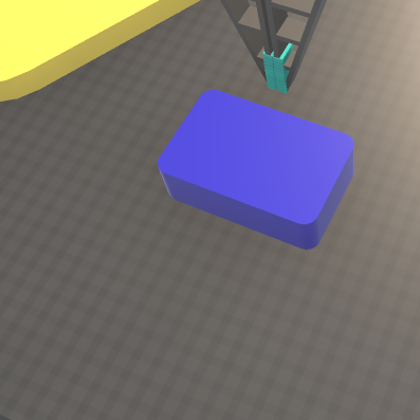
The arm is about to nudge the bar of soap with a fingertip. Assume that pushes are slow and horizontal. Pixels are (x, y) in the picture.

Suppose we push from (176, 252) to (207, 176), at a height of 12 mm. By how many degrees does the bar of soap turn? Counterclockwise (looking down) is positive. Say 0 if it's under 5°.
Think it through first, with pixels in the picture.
In the picture, it goes mostly up.
The center of mass is at (258, 167).
The push's line passes left of the center of mass.
Pushing up, left of the center of mass, turns it clockwise.
Answer: -15
